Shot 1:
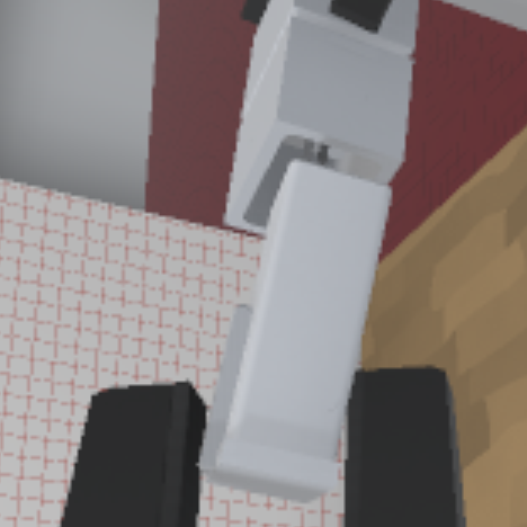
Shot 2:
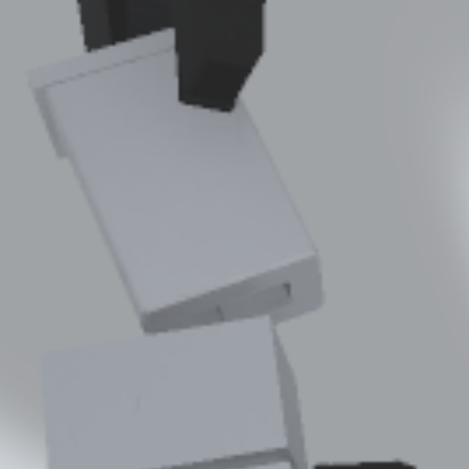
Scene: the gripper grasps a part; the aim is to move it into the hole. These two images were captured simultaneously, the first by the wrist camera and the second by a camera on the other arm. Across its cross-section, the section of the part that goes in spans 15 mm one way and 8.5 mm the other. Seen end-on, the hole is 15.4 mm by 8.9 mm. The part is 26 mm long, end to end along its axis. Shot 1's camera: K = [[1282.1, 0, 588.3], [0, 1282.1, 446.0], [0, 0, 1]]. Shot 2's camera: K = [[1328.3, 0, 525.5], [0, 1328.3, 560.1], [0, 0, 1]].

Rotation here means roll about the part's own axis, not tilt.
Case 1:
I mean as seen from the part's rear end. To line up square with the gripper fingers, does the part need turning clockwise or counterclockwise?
Counterclockwise
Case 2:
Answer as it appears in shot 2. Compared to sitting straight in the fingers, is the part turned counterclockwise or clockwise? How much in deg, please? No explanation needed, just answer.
22° counterclockwise
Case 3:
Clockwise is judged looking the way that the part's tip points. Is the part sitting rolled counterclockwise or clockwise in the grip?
Clockwise
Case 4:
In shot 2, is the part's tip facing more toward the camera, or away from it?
Toward
